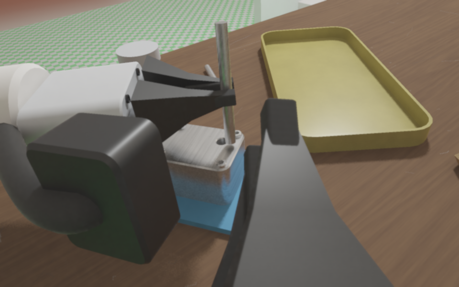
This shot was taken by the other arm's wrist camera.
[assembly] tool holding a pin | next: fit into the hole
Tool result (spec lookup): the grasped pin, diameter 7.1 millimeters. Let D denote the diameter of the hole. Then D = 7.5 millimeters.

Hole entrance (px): (221, 141)
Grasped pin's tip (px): (230, 141)
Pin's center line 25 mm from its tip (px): (227, 107)
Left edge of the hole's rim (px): (216, 141)
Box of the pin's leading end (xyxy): [225, 139, 235, 144]
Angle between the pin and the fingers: 92°
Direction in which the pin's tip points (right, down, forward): [0.07, 0.86, 0.51]
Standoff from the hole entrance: 3.2 mm
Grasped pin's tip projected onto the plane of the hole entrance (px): (230, 145)
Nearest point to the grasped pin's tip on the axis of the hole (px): (221, 137)

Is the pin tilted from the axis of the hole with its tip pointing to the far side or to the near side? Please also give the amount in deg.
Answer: 7° to the near side

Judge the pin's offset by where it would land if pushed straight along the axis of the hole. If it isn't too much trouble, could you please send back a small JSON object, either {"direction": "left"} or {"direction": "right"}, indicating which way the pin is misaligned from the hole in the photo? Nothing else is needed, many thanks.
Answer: {"direction": "right"}

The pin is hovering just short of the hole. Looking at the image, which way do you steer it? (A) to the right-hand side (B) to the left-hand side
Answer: B

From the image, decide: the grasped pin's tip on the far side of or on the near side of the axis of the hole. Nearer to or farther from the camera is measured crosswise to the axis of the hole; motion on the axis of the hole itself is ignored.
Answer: Near side

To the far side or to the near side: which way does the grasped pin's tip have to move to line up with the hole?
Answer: Far side
